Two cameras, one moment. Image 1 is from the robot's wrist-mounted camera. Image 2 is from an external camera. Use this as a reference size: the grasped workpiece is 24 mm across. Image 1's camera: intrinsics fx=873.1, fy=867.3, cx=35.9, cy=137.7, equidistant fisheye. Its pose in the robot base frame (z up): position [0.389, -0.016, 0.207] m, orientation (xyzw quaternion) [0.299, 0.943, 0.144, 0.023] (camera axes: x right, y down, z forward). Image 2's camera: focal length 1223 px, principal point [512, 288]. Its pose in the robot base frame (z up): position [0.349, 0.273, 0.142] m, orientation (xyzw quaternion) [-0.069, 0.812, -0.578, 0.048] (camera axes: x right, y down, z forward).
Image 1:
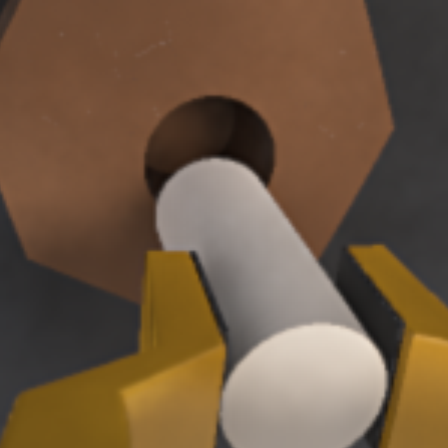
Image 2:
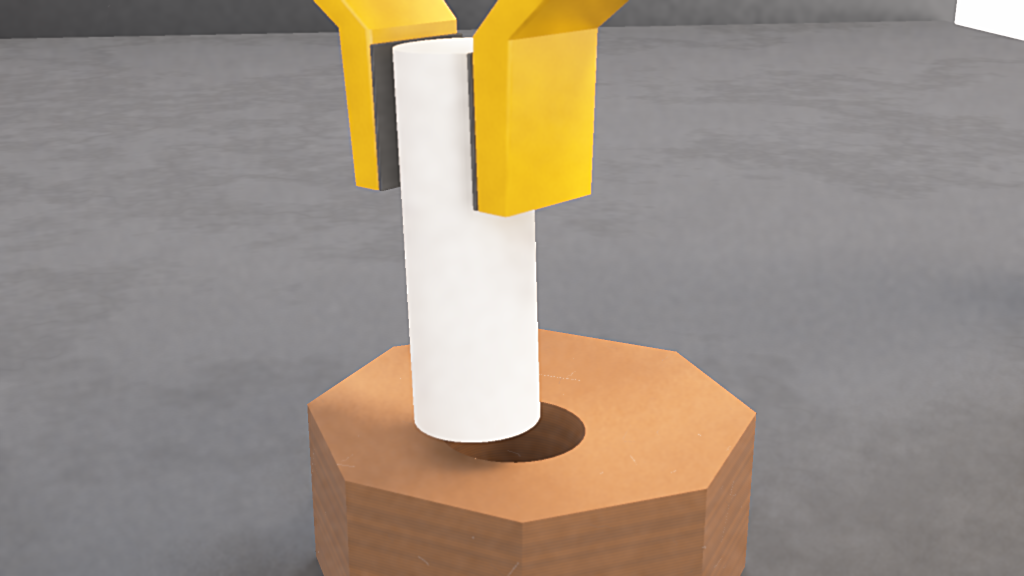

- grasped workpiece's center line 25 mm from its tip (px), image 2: [471, 291]
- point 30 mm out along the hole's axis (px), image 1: [248, 213]
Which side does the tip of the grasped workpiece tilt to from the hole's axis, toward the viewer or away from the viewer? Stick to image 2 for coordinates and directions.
toward
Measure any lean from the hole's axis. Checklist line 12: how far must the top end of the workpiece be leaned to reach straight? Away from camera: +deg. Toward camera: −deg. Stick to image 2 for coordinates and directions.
-2°
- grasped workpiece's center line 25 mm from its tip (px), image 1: [237, 263]
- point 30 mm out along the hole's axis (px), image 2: [513, 286]
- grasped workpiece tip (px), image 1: [212, 213]
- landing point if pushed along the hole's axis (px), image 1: [206, 203]
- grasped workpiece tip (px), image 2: [477, 415]
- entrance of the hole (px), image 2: [512, 429]
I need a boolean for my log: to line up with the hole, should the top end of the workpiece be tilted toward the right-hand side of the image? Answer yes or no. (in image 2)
yes
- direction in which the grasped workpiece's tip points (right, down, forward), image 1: [0.00, -0.29, 0.96]
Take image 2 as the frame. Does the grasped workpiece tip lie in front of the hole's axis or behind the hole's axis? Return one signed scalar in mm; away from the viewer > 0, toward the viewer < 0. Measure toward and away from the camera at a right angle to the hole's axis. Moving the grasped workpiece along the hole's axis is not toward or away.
-6.3
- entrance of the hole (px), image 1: [210, 161]
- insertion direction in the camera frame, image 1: [-0.04, -0.29, 0.96]
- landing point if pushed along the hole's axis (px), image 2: [477, 443]
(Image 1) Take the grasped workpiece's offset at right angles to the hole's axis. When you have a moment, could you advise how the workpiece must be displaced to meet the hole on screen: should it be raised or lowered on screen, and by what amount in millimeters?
Raised, 9.4 mm
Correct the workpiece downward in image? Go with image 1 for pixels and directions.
No
